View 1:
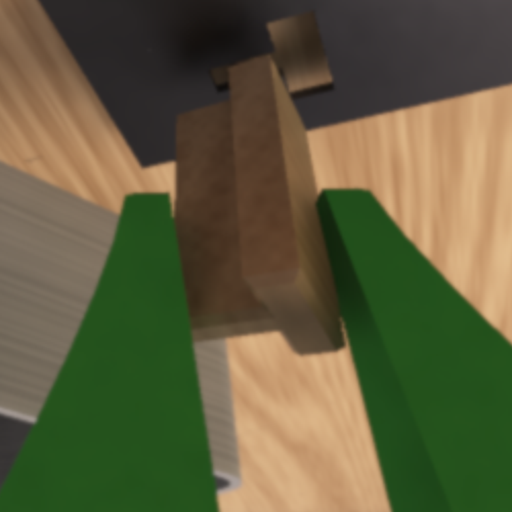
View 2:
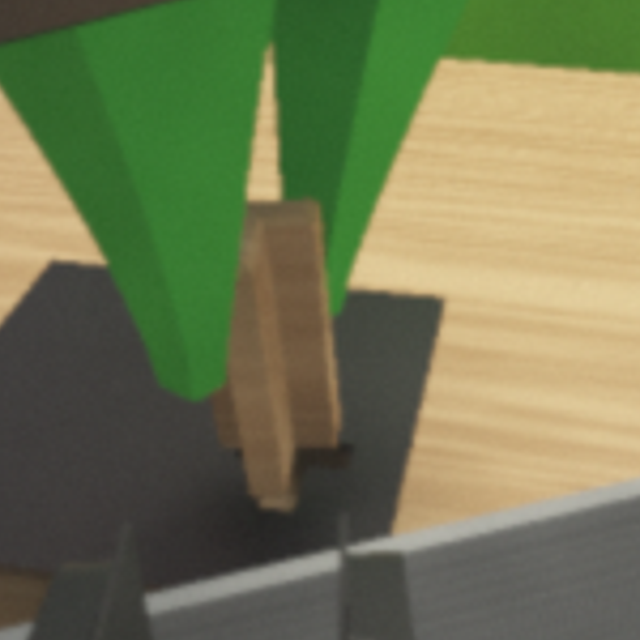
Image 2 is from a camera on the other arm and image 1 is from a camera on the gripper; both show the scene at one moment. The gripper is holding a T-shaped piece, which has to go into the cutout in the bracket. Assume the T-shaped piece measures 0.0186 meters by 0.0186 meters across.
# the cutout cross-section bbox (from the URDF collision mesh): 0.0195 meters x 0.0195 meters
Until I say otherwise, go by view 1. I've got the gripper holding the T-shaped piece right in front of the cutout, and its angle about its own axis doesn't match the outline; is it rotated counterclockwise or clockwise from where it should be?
It's rotated 6° counterclockwise from where it should be.
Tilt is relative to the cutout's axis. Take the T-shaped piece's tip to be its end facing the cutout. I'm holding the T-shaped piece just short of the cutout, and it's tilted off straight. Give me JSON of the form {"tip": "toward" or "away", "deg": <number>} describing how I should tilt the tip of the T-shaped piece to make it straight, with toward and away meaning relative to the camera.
{"tip": "toward", "deg": 4}
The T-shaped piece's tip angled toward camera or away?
away
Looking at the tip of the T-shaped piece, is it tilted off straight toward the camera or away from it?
Away
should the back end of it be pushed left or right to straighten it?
right
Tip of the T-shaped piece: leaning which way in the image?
Right
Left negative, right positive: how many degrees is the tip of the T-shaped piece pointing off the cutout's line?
3°
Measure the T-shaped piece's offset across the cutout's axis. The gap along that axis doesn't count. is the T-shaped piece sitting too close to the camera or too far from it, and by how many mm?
too far from the camera, 1 mm
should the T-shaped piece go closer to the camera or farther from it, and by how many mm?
closer to the camera, 1 mm
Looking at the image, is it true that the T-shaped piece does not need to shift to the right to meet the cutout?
No
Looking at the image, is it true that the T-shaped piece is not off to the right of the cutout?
Yes
